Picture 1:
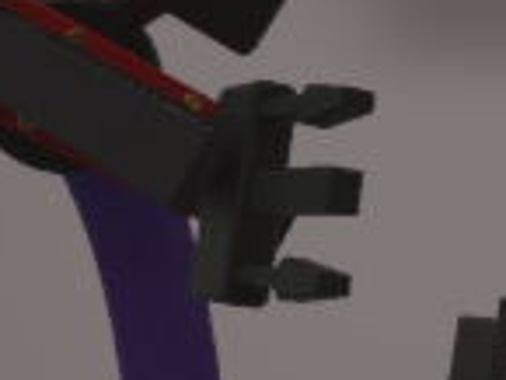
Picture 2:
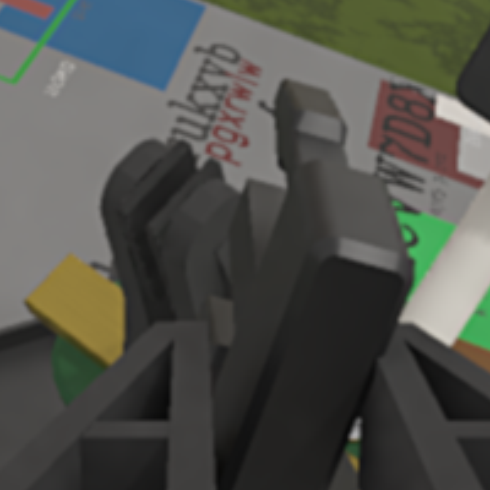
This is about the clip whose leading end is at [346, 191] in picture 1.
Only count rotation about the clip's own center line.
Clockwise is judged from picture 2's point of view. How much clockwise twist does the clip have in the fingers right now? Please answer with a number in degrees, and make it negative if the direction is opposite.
+17

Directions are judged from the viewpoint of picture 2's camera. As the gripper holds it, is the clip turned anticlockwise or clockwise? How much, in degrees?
17° clockwise
